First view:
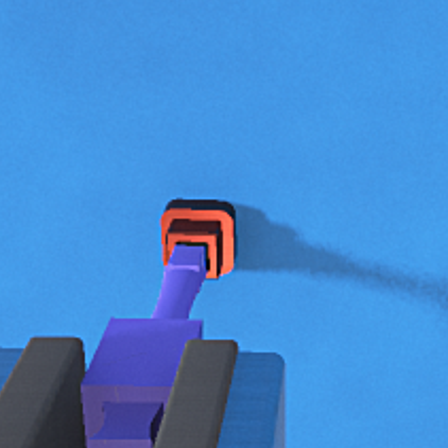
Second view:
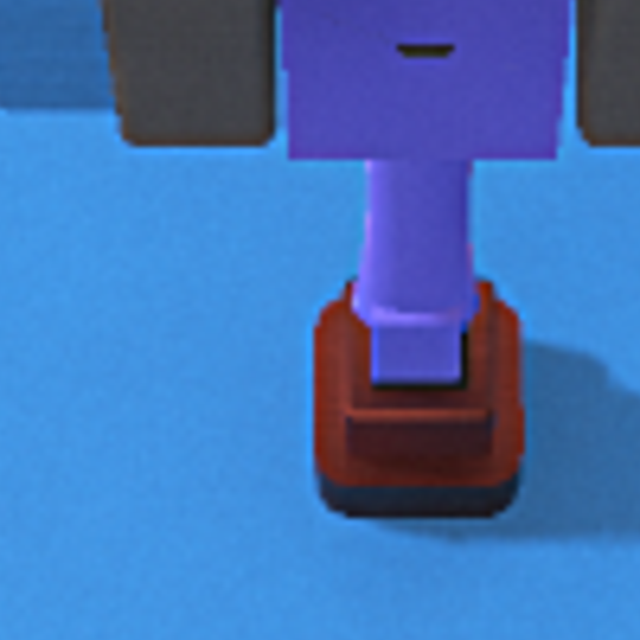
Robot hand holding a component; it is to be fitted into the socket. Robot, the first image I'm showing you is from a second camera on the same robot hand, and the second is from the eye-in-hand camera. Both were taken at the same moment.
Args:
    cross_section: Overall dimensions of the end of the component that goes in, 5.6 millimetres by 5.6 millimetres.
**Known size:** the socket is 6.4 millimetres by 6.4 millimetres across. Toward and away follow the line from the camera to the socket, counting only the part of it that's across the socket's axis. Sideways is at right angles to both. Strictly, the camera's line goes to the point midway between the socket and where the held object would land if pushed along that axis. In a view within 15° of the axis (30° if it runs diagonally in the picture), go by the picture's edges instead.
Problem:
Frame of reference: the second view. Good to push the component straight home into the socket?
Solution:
Yes. It's lined up and straight, so slide it straight in.
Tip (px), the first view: (190, 258)
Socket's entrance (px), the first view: (192, 256)
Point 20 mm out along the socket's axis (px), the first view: (176, 303)
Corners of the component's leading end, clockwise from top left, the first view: (174, 244), (205, 245), (206, 272), (176, 271)
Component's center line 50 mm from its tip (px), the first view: (142, 396)
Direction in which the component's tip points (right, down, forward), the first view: [-0.08, -0.44, 0.90]
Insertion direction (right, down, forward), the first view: [-0.08, -0.43, 0.90]
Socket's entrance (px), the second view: (419, 345)
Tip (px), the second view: (415, 342)
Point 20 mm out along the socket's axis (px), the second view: (423, 200)
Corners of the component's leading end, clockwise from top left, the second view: (371, 301), (459, 301), (459, 383), (370, 383)
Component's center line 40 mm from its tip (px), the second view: (423, 21)
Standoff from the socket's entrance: 1 mm
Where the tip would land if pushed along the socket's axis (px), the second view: (415, 346)
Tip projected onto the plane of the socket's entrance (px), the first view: (190, 257)
